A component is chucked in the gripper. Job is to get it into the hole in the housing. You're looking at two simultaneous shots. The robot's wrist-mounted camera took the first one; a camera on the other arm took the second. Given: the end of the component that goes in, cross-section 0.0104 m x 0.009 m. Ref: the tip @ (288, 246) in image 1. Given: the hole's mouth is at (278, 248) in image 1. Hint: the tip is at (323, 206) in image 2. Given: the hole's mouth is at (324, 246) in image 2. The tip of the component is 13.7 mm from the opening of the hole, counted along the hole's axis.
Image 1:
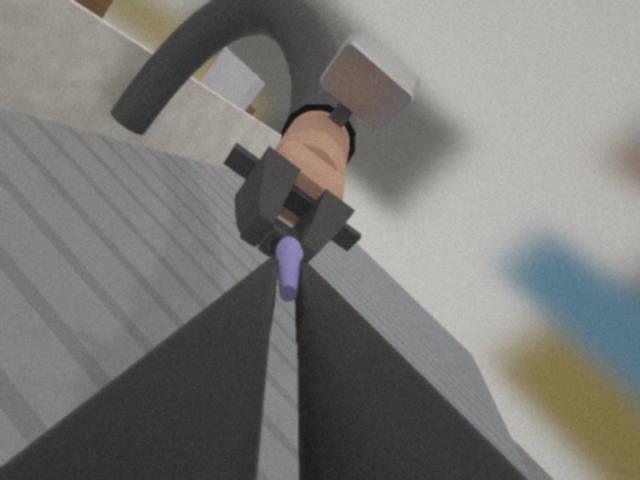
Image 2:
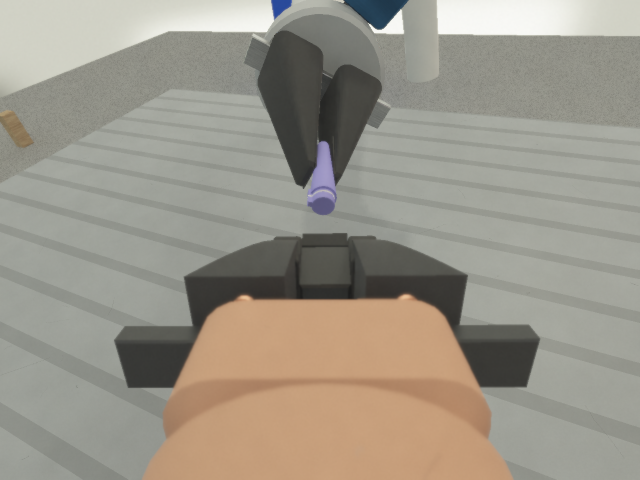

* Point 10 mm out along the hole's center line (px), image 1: (277, 255)
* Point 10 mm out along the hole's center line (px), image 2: (324, 228)
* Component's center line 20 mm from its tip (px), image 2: (323, 176)
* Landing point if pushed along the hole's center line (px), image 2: (323, 230)
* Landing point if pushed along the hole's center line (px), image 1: (288, 236)

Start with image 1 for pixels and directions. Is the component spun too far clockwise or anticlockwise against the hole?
anticlockwise

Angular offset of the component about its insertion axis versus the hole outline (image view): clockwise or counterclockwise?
counterclockwise

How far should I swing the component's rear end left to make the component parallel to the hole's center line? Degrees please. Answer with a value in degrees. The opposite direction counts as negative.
0

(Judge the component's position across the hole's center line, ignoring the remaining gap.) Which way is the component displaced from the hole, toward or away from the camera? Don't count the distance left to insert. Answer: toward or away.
toward

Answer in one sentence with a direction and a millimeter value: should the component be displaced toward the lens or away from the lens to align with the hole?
It should be displaced 6.1 mm away from the lens.
